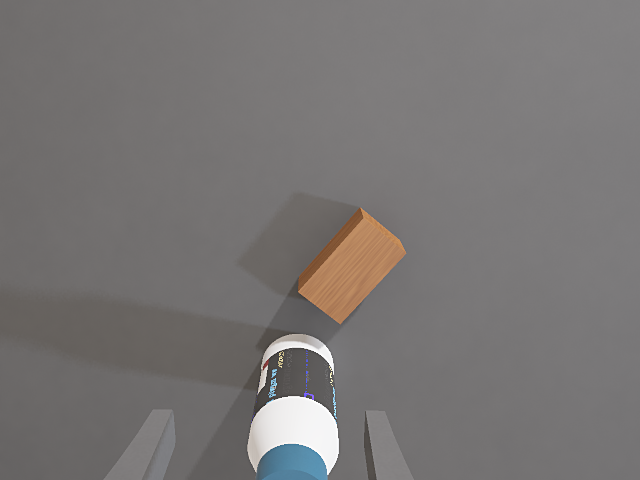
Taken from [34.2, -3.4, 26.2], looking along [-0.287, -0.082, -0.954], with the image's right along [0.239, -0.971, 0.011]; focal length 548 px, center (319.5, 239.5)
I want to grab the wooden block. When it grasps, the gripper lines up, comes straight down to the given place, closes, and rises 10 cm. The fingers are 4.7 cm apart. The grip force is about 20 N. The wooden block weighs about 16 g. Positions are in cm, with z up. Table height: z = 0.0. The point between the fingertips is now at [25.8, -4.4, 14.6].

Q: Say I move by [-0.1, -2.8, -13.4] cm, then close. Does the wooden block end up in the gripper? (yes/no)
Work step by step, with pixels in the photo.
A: Open fingertips: [299, 266] and [396, 267]
Their height above the table: 1.2 cm
Way in: clear.
The fingers overlap it by 0.8 cm from their tips.
Width at the pads: 4.1 cm
Once gripped, the pads press on it about 10° from head-on.
Weight: about 16 g
Center of mass: [350, 265], 0.1 cm horizontally from the middle of where it's gripped
The pads can hold that.
Answer: yes
